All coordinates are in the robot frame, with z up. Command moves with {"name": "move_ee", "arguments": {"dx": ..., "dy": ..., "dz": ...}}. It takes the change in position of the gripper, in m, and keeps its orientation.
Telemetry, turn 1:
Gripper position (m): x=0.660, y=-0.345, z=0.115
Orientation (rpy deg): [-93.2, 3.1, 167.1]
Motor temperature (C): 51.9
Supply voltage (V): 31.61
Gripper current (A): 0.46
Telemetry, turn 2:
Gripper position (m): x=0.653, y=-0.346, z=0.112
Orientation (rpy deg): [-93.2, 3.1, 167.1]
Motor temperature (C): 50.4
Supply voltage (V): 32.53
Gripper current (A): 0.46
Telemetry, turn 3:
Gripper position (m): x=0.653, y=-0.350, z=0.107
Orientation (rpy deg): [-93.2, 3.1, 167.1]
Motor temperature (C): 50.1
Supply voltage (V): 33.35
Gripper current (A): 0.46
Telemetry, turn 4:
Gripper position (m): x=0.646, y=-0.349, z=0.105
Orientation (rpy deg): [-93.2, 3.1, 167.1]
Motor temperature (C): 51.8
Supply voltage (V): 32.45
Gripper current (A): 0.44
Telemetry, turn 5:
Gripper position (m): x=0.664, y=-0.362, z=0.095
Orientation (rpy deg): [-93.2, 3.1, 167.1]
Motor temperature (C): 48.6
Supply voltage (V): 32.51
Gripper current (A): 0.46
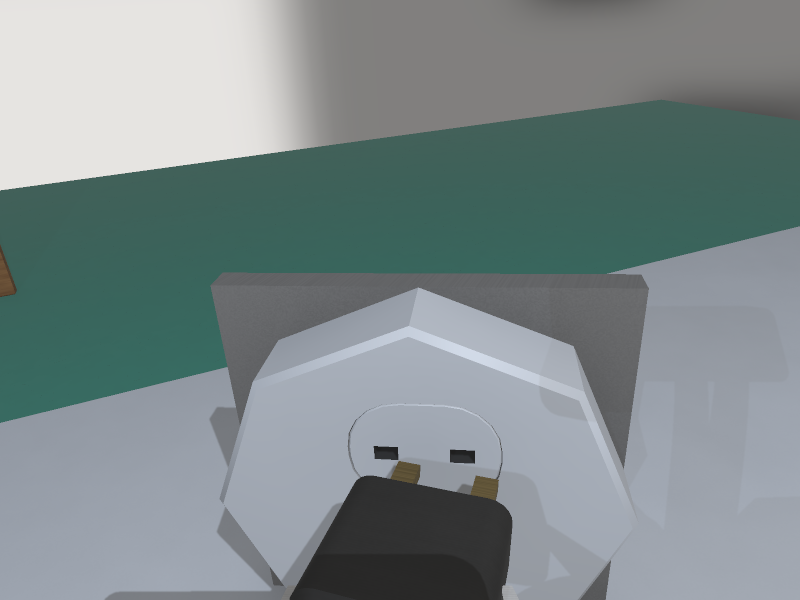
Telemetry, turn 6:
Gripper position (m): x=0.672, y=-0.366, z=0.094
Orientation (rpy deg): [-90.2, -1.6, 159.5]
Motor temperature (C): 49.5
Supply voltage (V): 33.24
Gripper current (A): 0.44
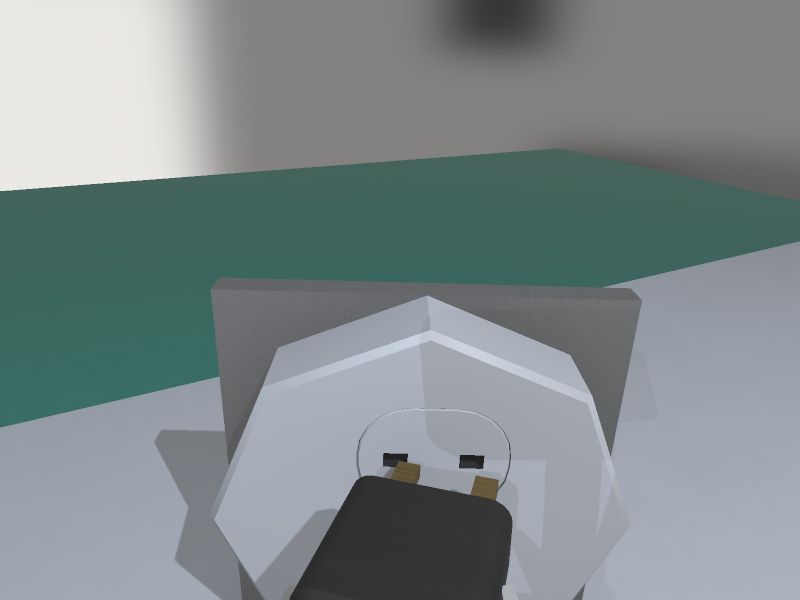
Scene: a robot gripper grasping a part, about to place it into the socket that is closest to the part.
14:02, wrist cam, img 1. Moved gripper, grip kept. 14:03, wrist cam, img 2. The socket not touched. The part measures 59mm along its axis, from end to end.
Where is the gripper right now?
x=0.672, y=-0.366, z=0.094

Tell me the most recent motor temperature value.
49.5 C

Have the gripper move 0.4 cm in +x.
{"name": "move_ee", "arguments": {"dx": 0.004, "dy": 0.000, "dz": 0.000}}
